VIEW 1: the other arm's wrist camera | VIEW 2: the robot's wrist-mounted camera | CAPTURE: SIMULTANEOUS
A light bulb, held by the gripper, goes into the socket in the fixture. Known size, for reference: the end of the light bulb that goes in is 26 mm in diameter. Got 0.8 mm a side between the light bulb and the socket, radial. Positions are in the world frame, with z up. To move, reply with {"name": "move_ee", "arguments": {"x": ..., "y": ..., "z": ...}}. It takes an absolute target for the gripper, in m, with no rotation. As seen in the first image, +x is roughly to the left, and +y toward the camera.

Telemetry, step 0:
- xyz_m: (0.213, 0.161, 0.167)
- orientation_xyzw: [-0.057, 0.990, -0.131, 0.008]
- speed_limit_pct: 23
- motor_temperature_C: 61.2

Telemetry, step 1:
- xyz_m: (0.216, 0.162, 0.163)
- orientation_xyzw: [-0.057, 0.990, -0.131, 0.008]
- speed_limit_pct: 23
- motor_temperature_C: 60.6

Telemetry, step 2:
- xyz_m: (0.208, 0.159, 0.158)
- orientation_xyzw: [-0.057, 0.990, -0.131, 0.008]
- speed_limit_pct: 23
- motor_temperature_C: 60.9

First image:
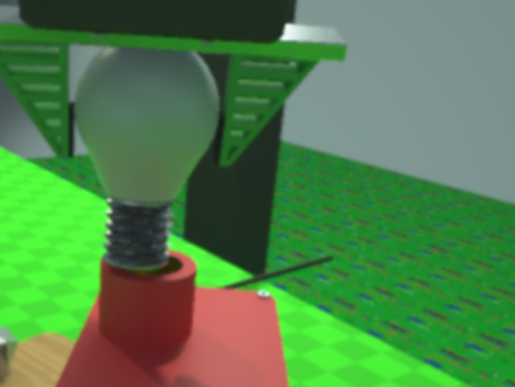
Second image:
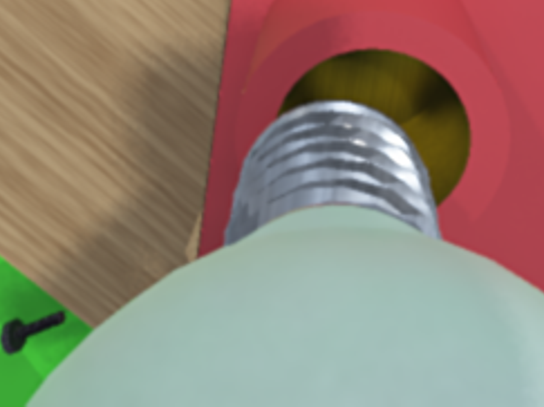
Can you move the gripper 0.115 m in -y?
{"name": "move_ee", "arguments": {"x": 0.208, "y": 0.044, "z": 0.158}}
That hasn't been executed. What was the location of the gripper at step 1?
(0.216, 0.162, 0.163)
